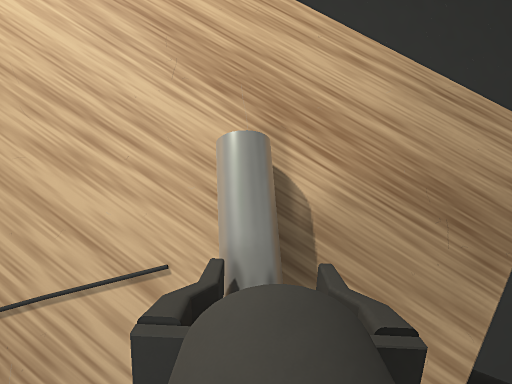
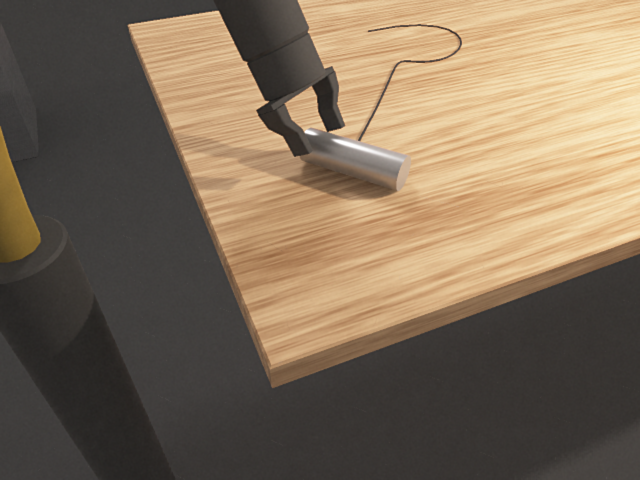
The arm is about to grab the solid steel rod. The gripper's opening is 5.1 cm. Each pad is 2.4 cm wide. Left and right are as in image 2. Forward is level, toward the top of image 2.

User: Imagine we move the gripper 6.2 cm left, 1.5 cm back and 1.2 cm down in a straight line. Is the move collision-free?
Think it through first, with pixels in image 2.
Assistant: Path of the gripper's tip: (320, 140) to (262, 159)
Height above the table: 3.6 cm to 2.4 cm
After 0.1 cm, a finger hits the solid steel rod at (325, 132).
Answer: No
